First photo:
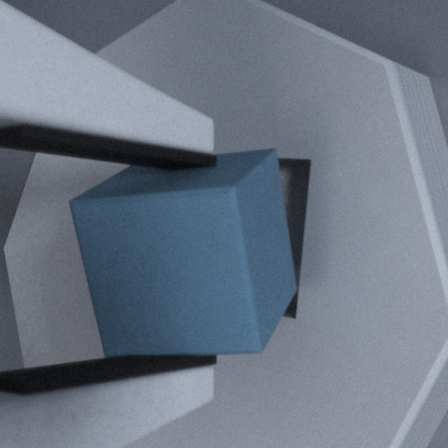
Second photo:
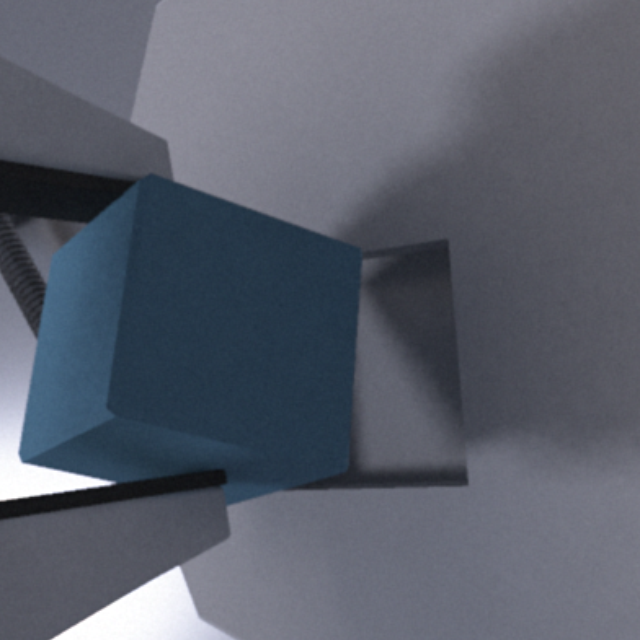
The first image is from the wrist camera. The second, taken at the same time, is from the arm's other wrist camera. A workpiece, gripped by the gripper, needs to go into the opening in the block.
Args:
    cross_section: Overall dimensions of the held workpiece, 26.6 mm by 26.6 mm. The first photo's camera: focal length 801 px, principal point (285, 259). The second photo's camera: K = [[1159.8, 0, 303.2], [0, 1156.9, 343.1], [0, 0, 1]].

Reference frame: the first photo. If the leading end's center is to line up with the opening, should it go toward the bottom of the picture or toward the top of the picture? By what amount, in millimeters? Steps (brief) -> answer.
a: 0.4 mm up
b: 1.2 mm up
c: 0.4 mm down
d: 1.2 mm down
Leading end at (218, 224), opening at (241, 232)
Gap along the axis ≈ 9.6 mm
Pushed straight in, it lands at (250, 226)
Its miss has a component of 5.9 px toward the top of the picture
Scale that way ≈ 5.12 px/mm
Offset = 5.9 / 5.12 = 1.2 mm
So: d

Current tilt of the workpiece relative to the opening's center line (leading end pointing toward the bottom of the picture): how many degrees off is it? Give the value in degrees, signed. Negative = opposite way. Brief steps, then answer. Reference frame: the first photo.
Leading end at (218, 224)
20 mm back along its center line: (182, 261)
If it were straight, that would be at (139, 220)
The difference has a component of 38.0 px toward the bottom of the picture
At about 6.12 px/mm, that's 38.0 / 6.12 = 6.2 mm
Its back end leans asin(6.2 / 20) = 18° that way, so its leading end points toward the top of the picture
So: -18

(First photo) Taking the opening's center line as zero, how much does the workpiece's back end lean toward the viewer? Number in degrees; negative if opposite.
23

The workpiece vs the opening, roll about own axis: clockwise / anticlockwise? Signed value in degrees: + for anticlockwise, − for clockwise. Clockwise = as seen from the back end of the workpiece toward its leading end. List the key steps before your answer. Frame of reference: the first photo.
Across its leading end, its midline runs from (206, 158) to (229, 287)
Matched to the opening, that would run from (214, 158) to (222, 287)
So it's rolled about 7° anticlockwise
So: 7

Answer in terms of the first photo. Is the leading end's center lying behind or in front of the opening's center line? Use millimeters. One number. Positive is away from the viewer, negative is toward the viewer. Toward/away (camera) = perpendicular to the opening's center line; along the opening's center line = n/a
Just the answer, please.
-2.2

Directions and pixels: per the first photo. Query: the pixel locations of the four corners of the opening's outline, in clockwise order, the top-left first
(191, 153), (311, 159), (295, 319), (179, 296)

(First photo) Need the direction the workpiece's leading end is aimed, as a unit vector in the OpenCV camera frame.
[0.21, -0.33, 0.92]

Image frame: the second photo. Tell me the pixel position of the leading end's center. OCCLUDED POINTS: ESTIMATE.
(296, 384)

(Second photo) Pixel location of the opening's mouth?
(352, 371)

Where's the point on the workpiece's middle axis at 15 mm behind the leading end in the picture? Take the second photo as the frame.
(185, 353)

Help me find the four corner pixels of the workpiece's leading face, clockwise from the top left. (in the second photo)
(254, 317), (362, 258), (348, 467), (235, 500)

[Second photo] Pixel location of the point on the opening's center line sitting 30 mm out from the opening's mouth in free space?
(201, 376)

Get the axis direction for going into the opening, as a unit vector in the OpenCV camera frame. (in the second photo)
[0.56, 0.00, 0.83]

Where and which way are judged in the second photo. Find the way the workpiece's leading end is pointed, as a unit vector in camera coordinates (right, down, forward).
[0.84, 0.25, 0.48]

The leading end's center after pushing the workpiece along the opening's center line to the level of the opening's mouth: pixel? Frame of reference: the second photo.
(339, 382)
